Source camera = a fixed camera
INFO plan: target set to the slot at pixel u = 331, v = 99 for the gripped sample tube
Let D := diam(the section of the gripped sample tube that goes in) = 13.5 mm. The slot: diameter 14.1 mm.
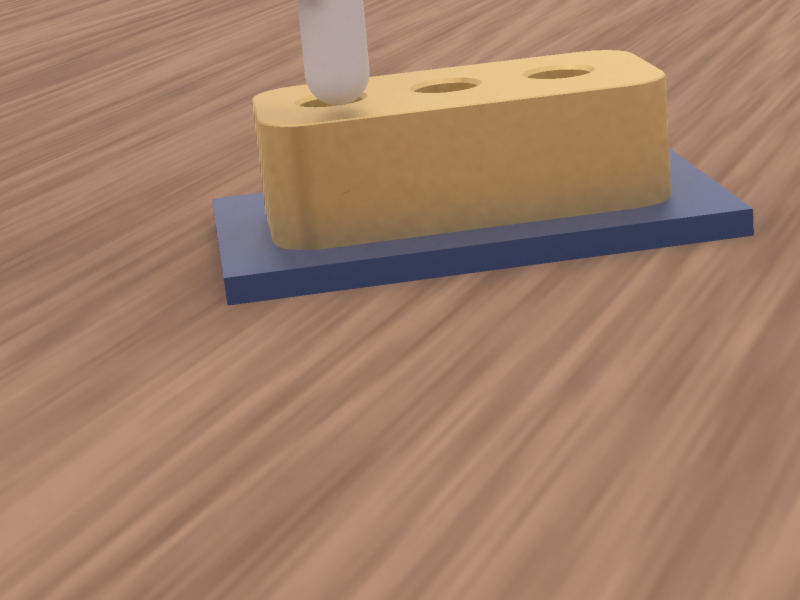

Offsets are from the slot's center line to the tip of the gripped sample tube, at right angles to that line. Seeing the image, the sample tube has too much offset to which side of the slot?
The right
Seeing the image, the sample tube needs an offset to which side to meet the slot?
The left
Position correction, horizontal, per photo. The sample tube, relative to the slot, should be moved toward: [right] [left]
Left
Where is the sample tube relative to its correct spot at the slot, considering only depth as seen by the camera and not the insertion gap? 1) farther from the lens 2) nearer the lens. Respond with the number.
2
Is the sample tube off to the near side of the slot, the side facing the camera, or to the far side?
near
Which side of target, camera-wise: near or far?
Near.
